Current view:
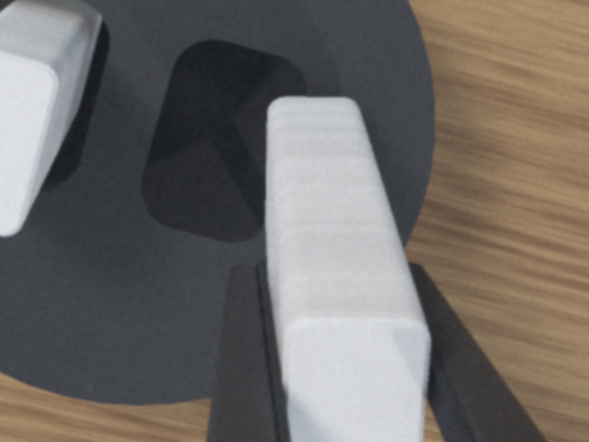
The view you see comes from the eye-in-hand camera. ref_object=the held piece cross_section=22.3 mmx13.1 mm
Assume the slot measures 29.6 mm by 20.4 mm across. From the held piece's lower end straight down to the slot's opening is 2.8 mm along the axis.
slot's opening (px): [223, 143]
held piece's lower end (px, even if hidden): [311, 167]
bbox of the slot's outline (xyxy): [140, 39, 308, 242]
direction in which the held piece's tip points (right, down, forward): [0.03, -0.33, 0.94]
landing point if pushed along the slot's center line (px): [309, 161]
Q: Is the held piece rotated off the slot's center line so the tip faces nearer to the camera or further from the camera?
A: nearer
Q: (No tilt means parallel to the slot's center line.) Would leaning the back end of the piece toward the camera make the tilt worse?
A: No
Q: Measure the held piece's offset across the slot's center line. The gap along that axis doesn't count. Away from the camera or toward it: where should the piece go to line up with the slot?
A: Toward it
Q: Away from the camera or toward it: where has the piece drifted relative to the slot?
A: Away from it
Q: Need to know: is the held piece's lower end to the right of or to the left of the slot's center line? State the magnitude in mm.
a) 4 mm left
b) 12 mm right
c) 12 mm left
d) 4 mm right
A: b
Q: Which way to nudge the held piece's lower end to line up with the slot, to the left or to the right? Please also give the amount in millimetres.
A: left, 12 mm
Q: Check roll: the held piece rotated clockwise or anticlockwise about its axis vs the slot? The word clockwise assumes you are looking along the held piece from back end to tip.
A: anticlockwise
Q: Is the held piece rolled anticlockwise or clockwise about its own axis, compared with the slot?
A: anticlockwise
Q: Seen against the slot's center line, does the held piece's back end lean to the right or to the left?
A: left
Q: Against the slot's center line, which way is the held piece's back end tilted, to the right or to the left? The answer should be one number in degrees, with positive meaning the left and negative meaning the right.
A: 3
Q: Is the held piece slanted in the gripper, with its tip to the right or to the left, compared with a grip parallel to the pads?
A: right
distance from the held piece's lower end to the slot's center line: 13 mm
